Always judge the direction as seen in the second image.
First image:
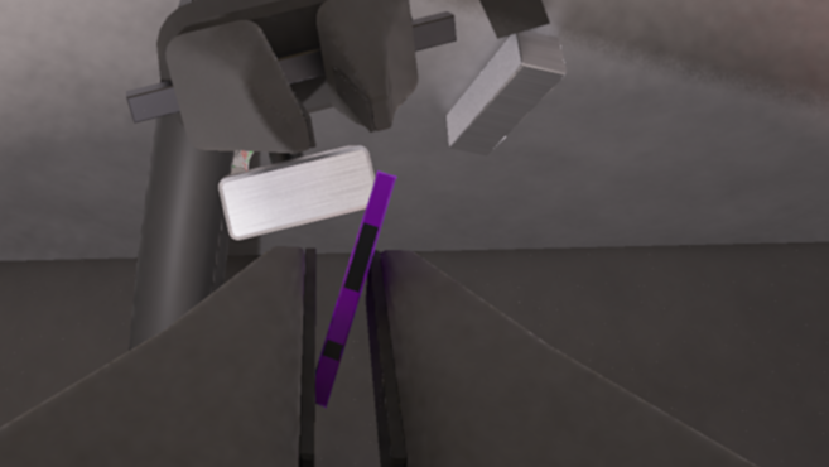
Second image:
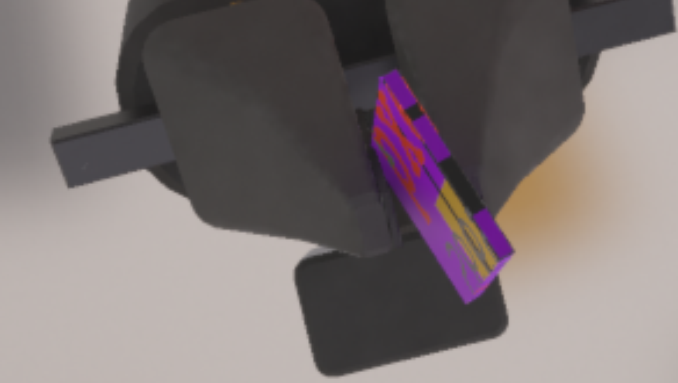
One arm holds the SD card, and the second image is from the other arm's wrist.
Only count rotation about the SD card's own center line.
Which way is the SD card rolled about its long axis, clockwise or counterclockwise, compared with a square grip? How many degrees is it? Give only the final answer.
Counterclockwise, 17°
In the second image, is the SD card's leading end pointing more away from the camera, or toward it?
Toward
